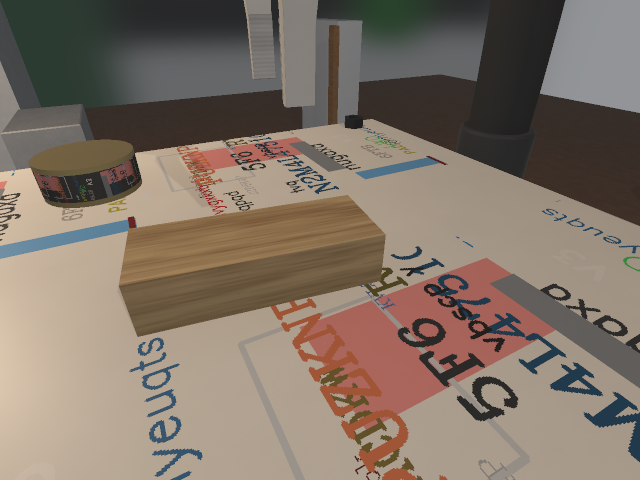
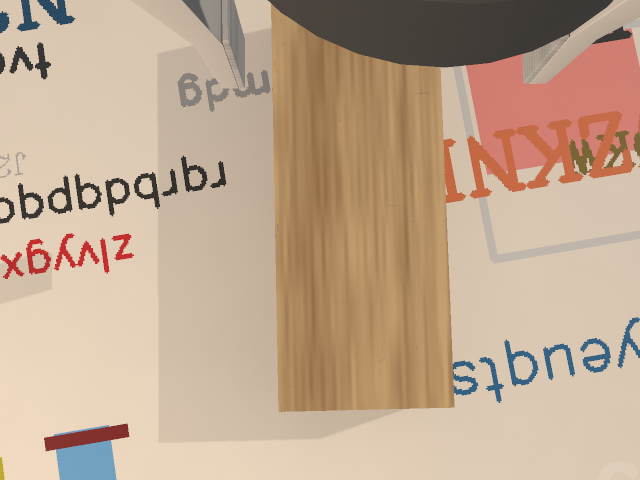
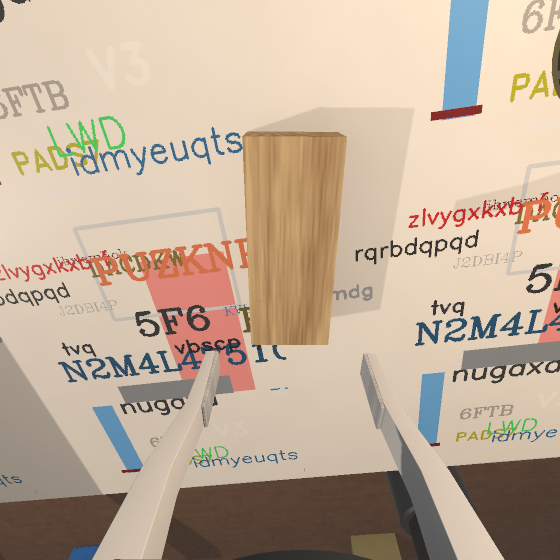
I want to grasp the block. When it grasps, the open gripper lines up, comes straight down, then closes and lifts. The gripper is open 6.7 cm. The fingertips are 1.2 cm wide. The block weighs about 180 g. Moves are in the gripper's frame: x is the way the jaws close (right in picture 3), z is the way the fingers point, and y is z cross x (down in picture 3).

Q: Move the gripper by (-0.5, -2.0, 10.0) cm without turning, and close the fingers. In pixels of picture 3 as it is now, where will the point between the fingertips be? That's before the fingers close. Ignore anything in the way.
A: (280, 243)

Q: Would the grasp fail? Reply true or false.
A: true

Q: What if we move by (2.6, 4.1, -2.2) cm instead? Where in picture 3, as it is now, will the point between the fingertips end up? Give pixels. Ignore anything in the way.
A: (345, 462)

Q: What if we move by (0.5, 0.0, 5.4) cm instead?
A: (295, 302)

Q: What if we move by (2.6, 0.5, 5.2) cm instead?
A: (330, 310)

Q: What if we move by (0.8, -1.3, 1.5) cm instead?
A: (307, 321)
